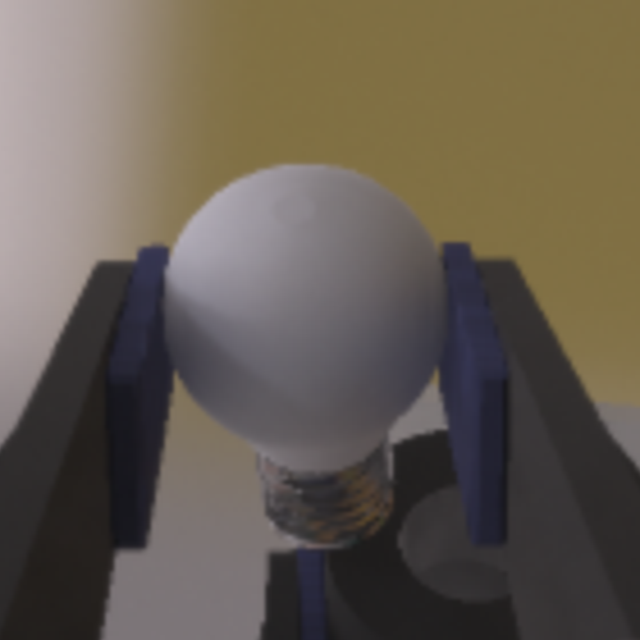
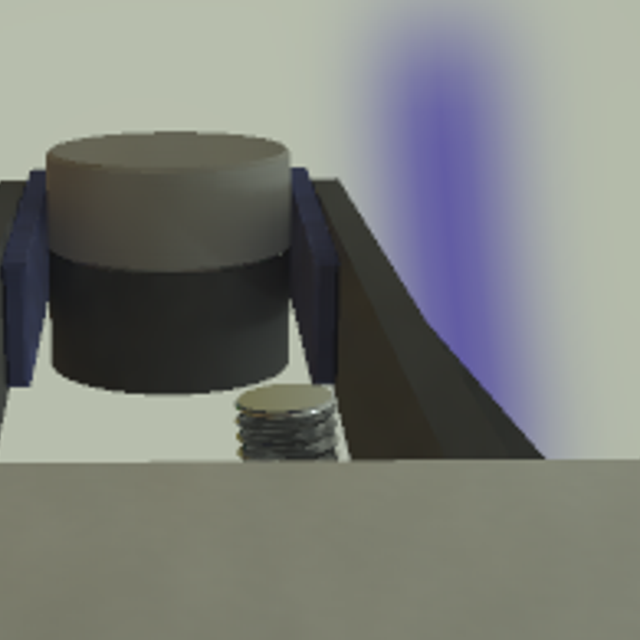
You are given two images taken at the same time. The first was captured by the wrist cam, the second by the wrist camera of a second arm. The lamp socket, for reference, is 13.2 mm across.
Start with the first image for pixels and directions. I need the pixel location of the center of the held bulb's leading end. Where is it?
[328, 500]

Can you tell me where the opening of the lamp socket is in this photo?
[472, 541]

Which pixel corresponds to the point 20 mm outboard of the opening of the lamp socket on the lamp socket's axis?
[486, 399]

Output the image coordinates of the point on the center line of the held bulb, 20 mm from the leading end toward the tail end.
[311, 357]

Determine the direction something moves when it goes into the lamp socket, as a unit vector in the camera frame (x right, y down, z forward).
[0.00, 0.64, 0.76]

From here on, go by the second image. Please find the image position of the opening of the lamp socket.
[170, 358]

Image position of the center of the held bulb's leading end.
[284, 396]

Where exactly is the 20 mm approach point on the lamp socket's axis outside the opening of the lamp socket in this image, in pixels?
[171, 523]

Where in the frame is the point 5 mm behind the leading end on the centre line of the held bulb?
[287, 438]

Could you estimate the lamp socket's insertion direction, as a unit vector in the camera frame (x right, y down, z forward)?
[-0.01, -0.98, -0.21]

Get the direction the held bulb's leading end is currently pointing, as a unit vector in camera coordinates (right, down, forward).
[-0.09, -0.98, -0.19]

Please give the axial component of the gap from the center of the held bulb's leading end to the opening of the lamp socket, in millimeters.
5

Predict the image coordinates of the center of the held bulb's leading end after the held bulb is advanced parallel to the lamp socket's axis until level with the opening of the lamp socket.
[285, 354]

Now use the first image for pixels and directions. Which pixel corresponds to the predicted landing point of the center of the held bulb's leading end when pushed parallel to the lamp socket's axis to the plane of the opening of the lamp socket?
[328, 534]

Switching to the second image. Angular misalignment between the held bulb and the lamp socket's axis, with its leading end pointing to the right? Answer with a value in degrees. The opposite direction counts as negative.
-4

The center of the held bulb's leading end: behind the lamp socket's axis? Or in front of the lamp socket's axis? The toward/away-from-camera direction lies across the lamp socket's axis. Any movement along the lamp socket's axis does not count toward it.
Behind

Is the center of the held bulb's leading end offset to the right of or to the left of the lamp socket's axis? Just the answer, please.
Right

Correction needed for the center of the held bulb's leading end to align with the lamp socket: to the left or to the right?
Left

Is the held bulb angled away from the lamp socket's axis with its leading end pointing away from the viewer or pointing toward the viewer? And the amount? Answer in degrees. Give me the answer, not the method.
1° away
